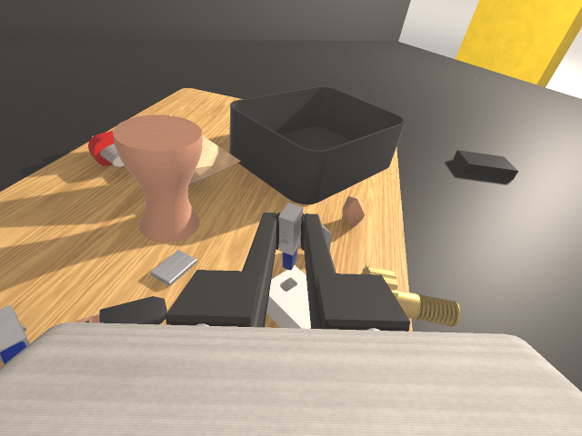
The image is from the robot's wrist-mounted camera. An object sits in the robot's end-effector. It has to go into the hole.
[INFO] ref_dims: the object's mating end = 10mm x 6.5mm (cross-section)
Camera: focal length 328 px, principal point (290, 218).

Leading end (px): (289, 263)
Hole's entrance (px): (288, 284)
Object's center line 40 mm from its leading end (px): (290, 215)
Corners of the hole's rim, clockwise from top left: (278, 284), (290, 276), (298, 283), (285, 292)
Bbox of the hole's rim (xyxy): [278, 276, 298, 292]
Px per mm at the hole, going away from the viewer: 1.2
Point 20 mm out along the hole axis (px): (292, 262)
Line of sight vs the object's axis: 38.8°
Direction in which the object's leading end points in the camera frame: [-0.02, 0.73, 0.69]
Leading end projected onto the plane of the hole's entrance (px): (287, 277)
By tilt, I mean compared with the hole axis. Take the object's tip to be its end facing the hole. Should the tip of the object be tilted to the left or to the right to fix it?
The tip should be tilted to the left.
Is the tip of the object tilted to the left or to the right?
The tip is tilted to the right.
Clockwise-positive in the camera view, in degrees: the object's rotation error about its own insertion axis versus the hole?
-23.5°
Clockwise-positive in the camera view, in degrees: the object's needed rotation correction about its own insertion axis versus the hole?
23.5°
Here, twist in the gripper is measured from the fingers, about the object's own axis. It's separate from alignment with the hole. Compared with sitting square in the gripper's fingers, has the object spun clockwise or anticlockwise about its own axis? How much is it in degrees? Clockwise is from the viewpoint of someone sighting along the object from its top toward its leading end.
Clockwise, 22.6°
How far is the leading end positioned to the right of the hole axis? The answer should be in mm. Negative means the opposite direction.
-1.6
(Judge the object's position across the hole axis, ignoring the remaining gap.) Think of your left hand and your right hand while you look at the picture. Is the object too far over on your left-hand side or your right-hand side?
It's too far over on the left-hand side.
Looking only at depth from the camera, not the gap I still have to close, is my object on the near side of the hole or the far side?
It's on the far side.
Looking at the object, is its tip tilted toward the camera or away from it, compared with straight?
away
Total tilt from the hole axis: 8.1°
